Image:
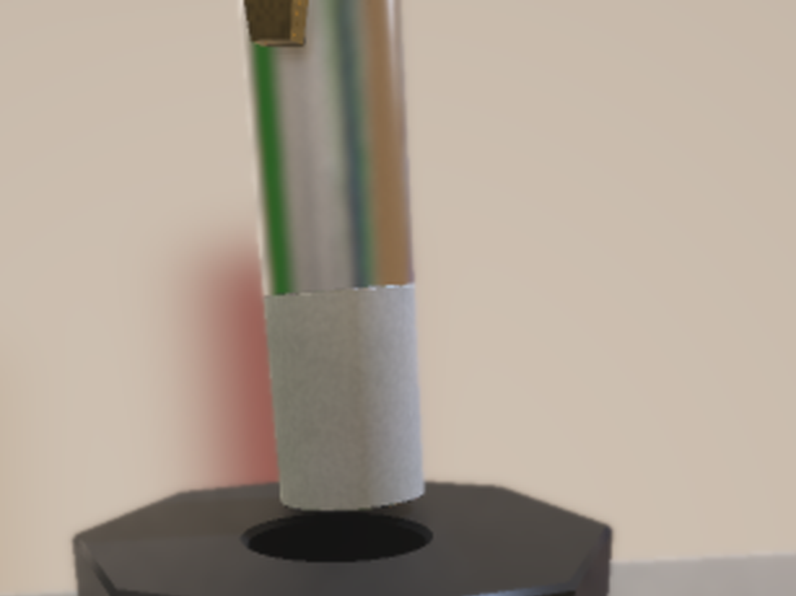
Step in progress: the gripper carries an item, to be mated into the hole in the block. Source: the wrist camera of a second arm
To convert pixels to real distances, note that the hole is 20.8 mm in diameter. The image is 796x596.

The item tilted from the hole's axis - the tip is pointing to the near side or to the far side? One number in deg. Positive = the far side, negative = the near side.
-3

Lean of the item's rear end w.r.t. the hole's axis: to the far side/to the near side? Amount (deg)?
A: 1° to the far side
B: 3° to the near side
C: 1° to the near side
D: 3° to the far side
D

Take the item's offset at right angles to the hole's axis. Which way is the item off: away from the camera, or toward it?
away
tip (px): (352, 498)
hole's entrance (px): (336, 535)
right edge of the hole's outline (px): (426, 534)
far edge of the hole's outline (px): (336, 514)
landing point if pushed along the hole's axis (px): (352, 508)
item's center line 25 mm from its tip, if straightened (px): (350, 293)
